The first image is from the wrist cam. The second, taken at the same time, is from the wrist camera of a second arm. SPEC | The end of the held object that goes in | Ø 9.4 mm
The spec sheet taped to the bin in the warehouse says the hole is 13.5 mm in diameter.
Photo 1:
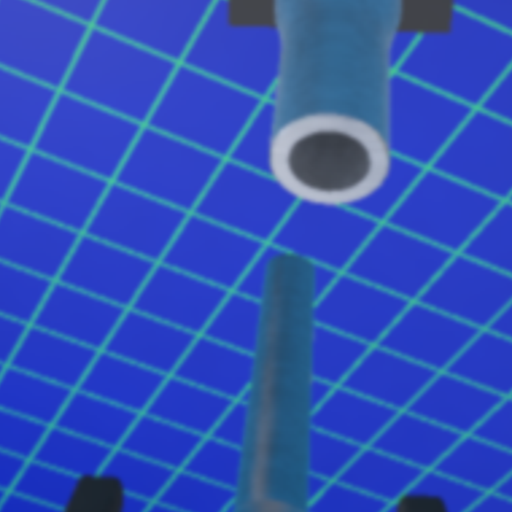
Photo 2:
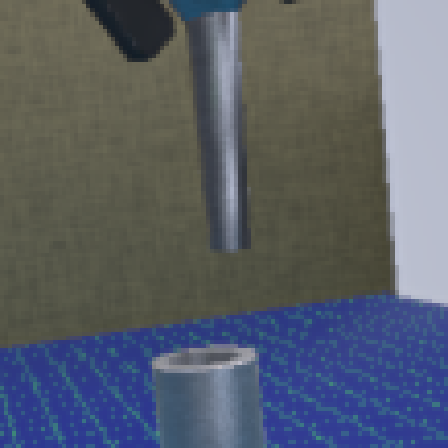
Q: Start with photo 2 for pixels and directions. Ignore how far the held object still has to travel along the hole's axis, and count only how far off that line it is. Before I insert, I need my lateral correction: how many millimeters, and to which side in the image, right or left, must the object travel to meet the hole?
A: 6.7 mm, left
